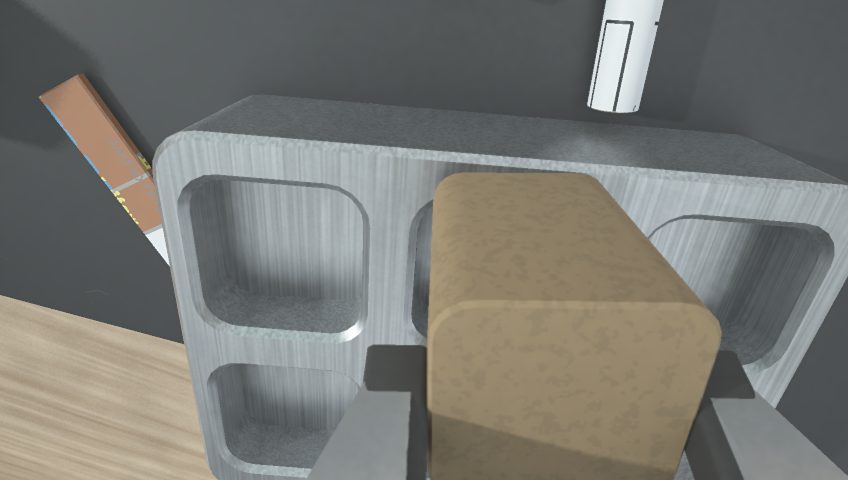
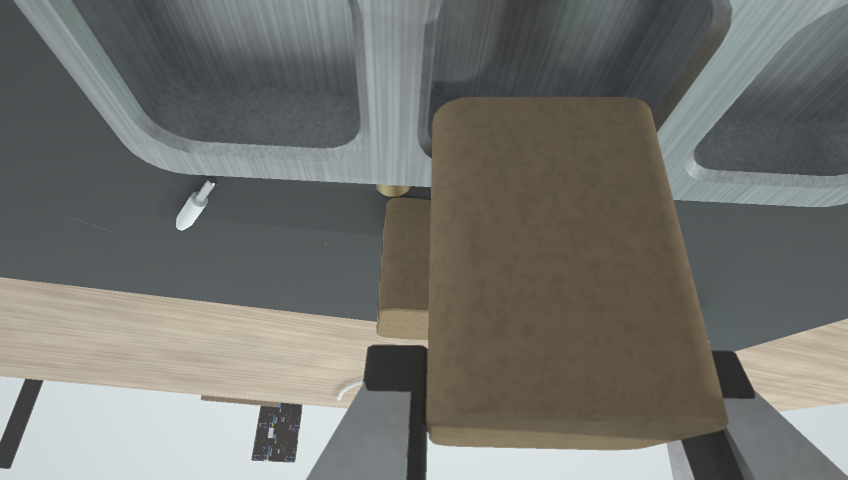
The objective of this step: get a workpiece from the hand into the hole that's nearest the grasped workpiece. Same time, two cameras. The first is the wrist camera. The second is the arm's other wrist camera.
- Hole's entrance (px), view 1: (497, 284)
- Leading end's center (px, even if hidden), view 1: (513, 249)
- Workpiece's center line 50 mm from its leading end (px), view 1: (560, 411)
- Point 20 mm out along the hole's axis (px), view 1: (506, 332)
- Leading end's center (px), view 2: (527, 163)
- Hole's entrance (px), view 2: (550, 95)
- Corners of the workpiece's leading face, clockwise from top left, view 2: (436, 96), (657, 97), (594, 212), (436, 210)
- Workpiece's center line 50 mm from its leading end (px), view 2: (552, 432)
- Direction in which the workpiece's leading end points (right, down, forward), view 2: [0.02, -0.89, 0.46]
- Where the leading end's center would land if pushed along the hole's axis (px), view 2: (525, 141)
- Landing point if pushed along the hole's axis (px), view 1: (510, 238)

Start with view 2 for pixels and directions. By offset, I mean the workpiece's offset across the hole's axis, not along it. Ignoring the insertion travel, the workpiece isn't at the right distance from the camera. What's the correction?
Bring it closer to the camera.

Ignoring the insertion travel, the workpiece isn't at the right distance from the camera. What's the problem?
It's too far from the camera.

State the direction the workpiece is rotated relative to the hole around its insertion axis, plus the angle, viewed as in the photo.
counterclockwise, 4.6°

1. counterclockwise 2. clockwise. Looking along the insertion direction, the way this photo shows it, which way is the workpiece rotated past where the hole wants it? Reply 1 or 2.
1

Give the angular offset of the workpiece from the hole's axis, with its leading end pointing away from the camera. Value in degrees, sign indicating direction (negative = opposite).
0.0

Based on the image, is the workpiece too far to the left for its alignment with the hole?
Yes

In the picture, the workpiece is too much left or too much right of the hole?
Too much left

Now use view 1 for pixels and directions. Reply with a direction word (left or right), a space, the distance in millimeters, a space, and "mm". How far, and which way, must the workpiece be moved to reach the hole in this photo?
left 5.7 mm

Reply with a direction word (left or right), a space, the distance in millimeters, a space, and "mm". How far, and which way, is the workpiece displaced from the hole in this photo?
right 5.7 mm

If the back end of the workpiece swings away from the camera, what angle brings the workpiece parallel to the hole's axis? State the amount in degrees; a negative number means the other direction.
0.0

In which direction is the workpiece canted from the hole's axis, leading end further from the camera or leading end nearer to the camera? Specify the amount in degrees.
0.0 deg
